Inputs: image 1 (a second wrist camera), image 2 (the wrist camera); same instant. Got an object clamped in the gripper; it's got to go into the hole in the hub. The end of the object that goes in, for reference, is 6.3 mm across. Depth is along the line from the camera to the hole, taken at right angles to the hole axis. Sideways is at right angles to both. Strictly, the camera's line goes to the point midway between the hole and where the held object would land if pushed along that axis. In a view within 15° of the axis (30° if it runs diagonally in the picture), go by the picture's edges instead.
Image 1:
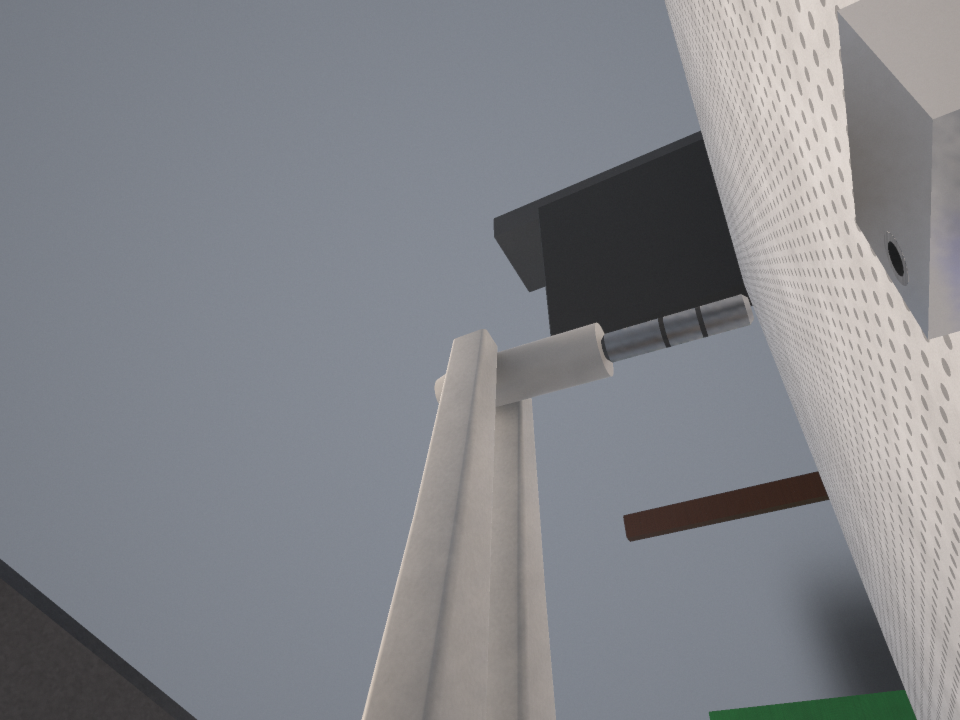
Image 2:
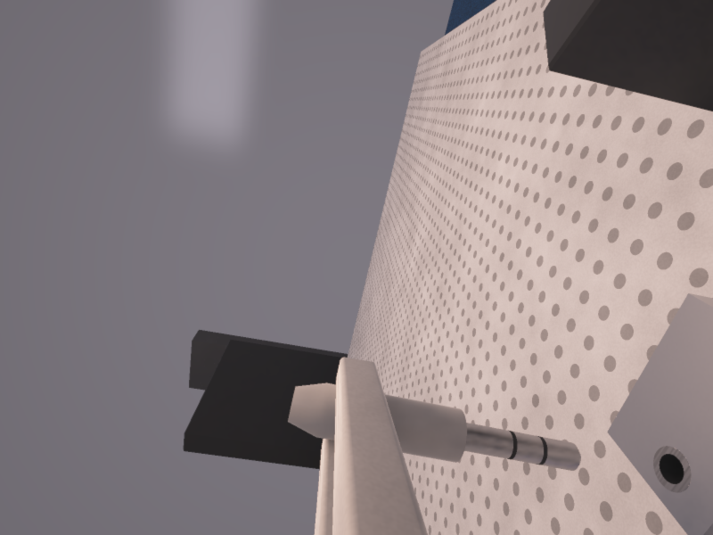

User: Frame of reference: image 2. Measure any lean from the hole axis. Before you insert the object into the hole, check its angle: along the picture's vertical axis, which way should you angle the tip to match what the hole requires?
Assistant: Up
